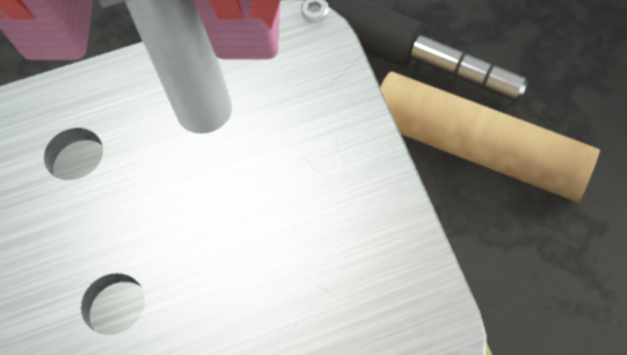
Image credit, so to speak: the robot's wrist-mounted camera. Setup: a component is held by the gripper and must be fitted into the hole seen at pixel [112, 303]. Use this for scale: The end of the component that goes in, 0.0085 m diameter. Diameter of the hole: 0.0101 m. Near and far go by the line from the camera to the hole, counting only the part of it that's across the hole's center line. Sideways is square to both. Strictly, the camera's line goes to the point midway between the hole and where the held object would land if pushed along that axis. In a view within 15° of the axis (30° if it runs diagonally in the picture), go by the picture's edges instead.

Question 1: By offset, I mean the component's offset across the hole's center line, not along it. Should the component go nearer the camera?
Yes
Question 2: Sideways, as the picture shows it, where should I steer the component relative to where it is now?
Further left
